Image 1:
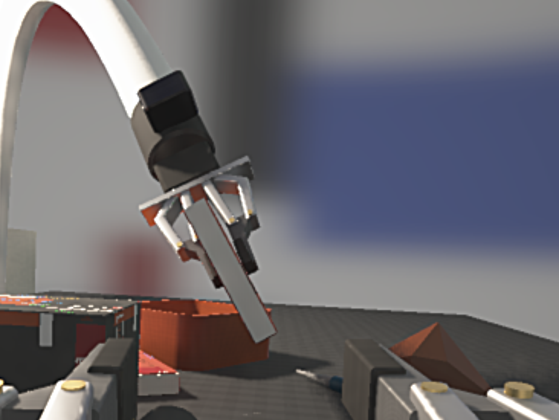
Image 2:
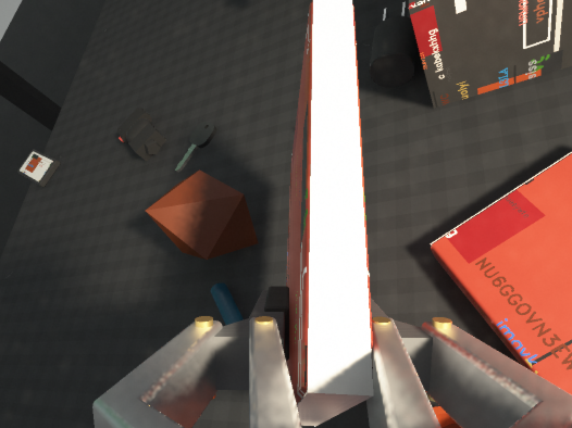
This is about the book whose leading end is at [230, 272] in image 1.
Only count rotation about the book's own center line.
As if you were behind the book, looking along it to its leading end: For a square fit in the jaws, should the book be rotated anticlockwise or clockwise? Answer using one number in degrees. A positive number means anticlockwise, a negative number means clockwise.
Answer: 4
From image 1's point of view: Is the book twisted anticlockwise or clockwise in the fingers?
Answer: Anticlockwise
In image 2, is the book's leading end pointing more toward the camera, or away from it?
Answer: Away
